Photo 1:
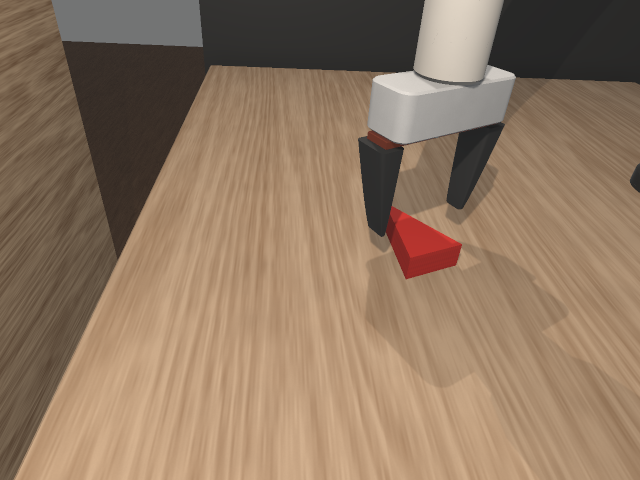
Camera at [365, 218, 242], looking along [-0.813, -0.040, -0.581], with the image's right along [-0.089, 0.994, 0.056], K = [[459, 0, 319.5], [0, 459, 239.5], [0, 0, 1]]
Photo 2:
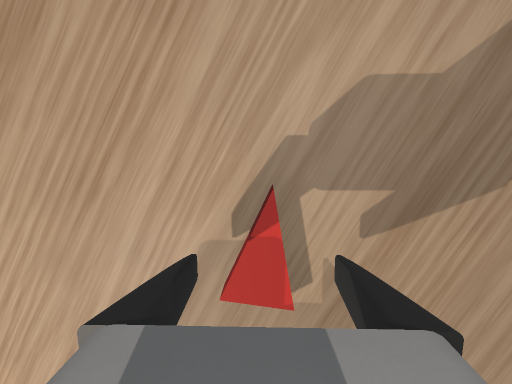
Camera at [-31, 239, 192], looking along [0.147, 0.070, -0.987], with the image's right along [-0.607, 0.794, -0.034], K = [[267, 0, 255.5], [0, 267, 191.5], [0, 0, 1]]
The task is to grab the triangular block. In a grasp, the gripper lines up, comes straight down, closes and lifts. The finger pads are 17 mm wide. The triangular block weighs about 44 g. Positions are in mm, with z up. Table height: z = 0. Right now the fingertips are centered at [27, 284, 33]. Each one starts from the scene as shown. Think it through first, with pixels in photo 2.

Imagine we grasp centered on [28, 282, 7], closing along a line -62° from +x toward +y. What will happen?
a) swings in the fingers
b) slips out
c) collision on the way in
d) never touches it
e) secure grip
Open fingertips: [204, 240] and [321, 260]
Their height above the table: 7 mm
Way in: clear.
The fingers overlap it by 16 mm from their tips.
Width at the pads: 35 mm
Once gripped, the pads press on it about 20° from head-on.
Weight: about 44 g
Center of mass: [262, 261], 6 mm horizontally from the middle of where it's gripped
The pads can hold that.
Answer: e

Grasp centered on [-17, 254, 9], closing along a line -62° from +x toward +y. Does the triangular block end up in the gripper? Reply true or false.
Open fingertips: [208, 168] and [332, 189]
Their height above the table: 9 mm
Way in: clear.
The fingers overlap it by 13 mm from their tips.
Width at the pads: 2 mm
Once gripped, the pads press on it about 20° from head-on.
Weight: about 44 g
Center of mass: [262, 261], 53 mm horizontally from the middle of where it's gripped
The pads can hold that.
Answer: true

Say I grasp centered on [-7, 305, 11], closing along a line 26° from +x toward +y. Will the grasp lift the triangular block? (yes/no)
Open fingertips: [306, 290] and [334, 174]
Their height above the table: 11 mm
Way in: a finger hits the triangular block at [293, 303].
Answer: no

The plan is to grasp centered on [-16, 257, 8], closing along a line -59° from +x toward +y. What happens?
Open fingertips: [211, 174] and [334, 189]
Their height above the table: 8 mm
Way in: clear.
The fingers overlap it by 15 mm from their tips.
Width at the pads: 4 mm
Once gripped, the pads press on it about 20° from head-on.
Weight: about 44 g
Center of mass: [262, 261], 52 mm horizontally from the middle of where it's gripped
The pads can hold that.
Answer: It's held firmly, and lifts cleanly.

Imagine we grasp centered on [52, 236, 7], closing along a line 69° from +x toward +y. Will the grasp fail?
Open fingertips: [157, 187] and [224, 285]
Their height above the table: 7 mm
Way in: a finger hits the triangular block at [230, 294].
Answer: Yes.
